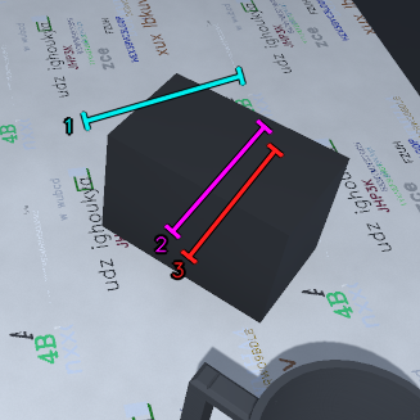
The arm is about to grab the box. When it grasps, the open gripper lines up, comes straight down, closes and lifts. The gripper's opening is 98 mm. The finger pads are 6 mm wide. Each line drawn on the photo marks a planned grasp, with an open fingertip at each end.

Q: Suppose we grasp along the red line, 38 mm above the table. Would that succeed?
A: Yes
